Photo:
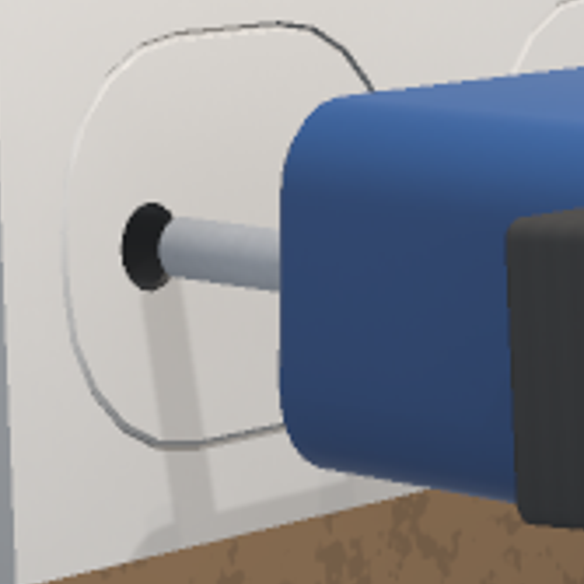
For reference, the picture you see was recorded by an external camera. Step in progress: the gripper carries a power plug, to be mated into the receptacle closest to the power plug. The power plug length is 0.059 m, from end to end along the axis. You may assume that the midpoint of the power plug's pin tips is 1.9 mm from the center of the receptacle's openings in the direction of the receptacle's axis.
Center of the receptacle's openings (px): (237, 233)
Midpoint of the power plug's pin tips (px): (260, 232)
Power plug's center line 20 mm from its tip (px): (482, 261)
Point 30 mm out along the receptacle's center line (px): (573, 249)
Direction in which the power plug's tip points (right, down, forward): [-0.74, -0.04, 0.68]
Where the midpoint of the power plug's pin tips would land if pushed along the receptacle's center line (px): (240, 231)
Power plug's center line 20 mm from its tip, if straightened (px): (480, 243)
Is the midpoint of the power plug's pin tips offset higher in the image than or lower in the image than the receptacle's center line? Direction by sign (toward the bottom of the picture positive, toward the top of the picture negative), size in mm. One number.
0
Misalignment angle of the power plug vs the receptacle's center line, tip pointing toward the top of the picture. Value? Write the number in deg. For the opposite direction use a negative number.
4
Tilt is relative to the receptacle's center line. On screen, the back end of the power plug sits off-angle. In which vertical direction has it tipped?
Down
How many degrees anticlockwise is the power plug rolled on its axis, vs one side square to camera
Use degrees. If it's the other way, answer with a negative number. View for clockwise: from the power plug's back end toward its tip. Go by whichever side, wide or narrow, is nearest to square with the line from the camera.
11
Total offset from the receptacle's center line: 0 mm
